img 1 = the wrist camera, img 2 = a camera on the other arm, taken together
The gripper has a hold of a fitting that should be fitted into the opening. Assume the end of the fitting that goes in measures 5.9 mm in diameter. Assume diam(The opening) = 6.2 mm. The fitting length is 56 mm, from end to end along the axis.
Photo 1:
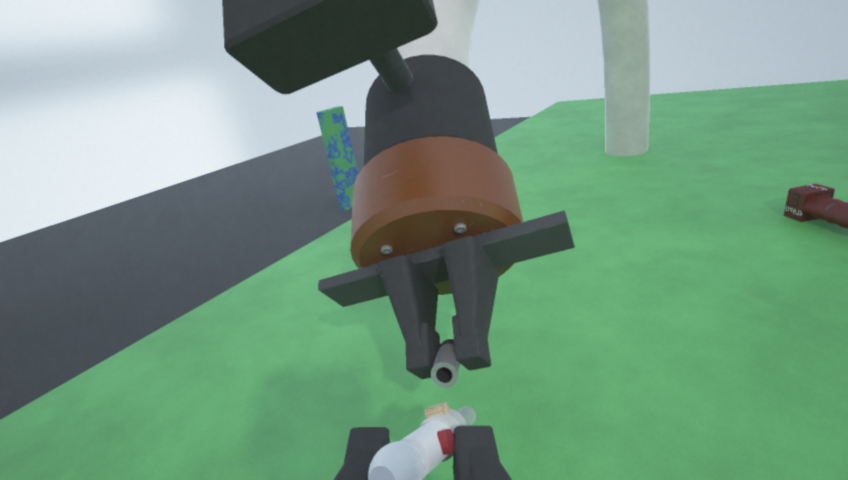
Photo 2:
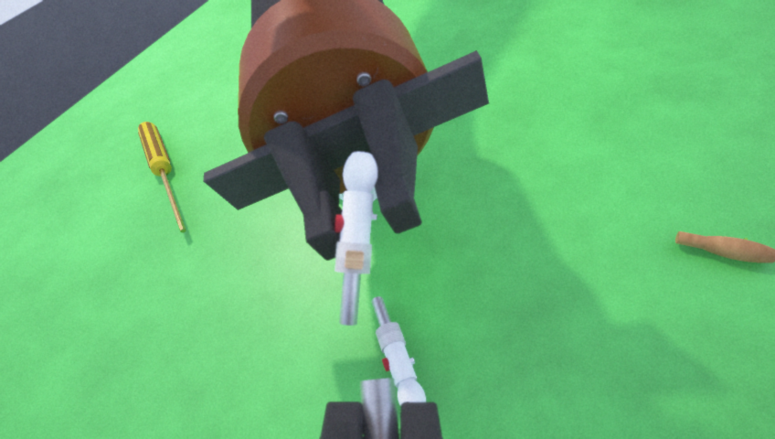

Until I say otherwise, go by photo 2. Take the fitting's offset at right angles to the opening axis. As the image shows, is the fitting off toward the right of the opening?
No
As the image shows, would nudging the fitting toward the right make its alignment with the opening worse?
No
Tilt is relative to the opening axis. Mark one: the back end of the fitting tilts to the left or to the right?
right
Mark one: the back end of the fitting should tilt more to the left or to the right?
left
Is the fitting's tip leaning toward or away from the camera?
It's leaning away from the camera.
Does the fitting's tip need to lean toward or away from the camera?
It needs to lean toward the camera.
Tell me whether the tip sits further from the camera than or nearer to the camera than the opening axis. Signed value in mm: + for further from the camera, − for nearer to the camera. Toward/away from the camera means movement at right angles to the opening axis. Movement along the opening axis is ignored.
7.6
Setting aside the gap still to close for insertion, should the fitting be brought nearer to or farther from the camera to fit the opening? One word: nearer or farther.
nearer
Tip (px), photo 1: (467, 415)
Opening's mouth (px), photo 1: (444, 375)
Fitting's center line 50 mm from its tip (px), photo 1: (395, 472)
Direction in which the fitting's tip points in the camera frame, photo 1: [0.41, 0.12, 0.91]
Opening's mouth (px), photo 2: (376, 379)
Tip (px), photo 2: (348, 323)
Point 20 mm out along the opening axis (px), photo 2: (371, 310)
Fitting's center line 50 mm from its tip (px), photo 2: (360, 171)
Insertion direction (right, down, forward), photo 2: [0.09, 0.92, -0.39]
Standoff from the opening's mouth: 17.7 mm
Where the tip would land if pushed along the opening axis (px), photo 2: (351, 382)
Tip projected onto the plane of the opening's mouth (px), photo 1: (471, 388)
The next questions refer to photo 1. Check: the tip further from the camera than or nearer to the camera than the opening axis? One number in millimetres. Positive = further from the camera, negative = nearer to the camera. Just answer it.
2.6
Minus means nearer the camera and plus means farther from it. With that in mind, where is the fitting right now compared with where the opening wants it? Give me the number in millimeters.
+2.6 mm
